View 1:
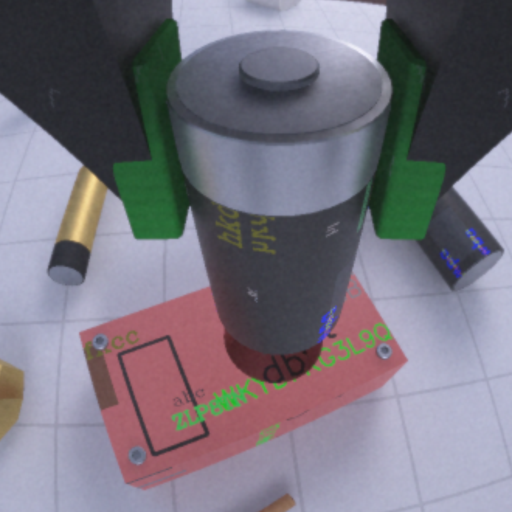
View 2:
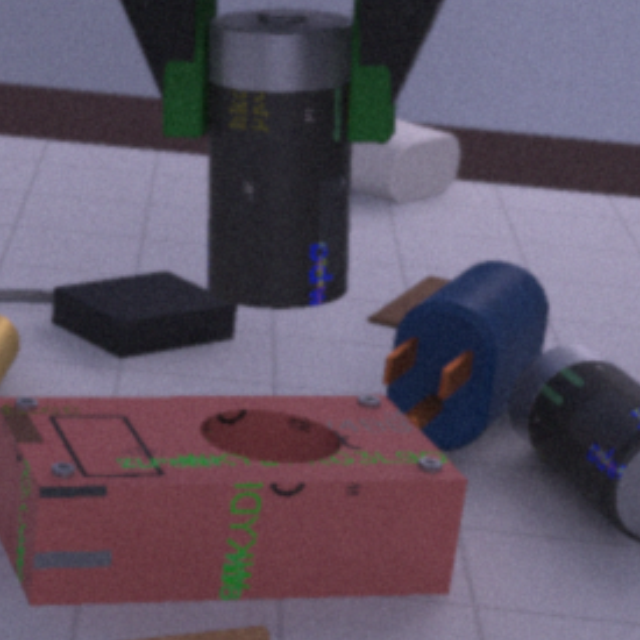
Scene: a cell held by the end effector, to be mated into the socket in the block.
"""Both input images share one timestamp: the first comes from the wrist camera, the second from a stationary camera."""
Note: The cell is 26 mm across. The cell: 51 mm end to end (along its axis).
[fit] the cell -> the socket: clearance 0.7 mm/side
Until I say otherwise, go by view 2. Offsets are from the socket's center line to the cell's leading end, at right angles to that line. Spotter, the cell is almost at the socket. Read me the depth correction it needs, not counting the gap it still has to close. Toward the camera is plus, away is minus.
-5.1 mm

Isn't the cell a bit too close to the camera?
Yes
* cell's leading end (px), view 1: [279, 296]
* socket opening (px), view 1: [273, 335]
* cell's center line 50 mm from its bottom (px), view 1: [279, 72]
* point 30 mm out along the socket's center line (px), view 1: [286, 277]
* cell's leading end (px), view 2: [277, 290]
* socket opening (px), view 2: [270, 435]
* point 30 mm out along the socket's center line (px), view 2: [288, 288]
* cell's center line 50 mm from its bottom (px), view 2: [282, 19]
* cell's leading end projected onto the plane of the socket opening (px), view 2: [258, 444]
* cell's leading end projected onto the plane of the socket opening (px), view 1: [267, 353]
